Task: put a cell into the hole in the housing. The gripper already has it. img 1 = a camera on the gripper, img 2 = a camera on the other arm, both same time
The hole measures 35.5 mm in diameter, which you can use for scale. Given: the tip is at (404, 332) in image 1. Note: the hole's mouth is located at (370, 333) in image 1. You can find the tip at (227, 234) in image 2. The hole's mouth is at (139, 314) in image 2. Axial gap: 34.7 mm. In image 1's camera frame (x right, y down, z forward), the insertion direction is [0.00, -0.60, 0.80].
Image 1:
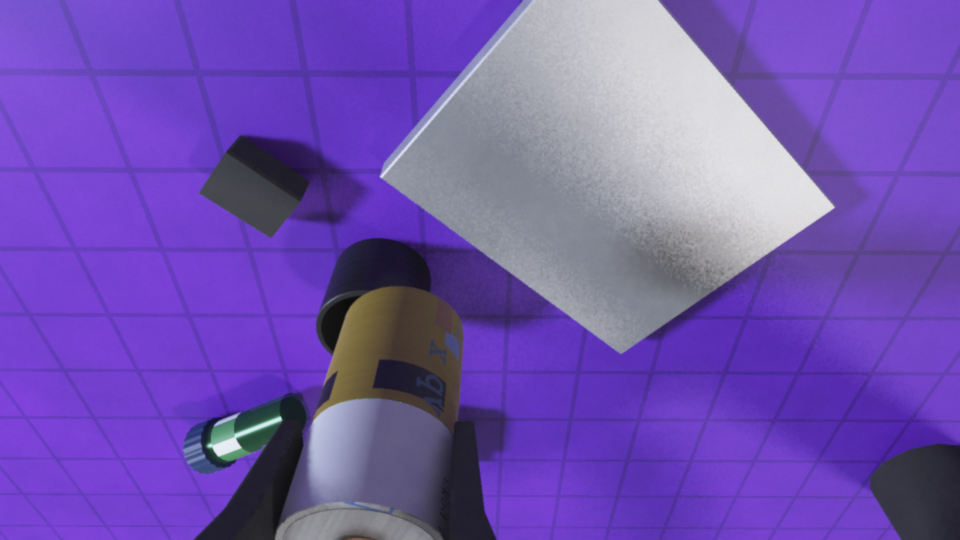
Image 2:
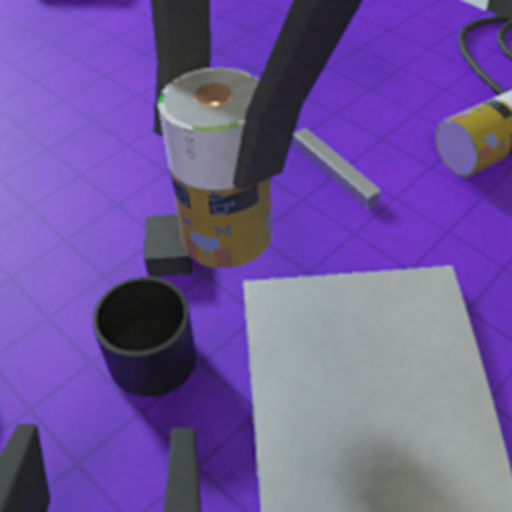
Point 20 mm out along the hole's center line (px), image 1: (361, 374)
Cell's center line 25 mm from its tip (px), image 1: (390, 403)
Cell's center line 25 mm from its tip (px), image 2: (221, 183)
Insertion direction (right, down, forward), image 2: [0.06, 0.65, 0.76]
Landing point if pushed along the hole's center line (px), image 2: (231, 292)
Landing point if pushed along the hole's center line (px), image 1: (415, 259)

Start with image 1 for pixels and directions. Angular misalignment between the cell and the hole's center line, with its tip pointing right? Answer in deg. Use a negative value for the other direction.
1

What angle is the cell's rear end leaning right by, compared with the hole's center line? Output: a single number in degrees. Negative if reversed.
-1

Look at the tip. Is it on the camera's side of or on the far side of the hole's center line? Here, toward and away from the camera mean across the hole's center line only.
Camera's side

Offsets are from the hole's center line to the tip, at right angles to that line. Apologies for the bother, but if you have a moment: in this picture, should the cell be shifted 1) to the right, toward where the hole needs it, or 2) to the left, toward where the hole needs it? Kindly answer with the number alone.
2

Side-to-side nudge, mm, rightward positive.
-10.2 mm

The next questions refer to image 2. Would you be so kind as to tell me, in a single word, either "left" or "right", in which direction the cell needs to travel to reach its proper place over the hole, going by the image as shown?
left
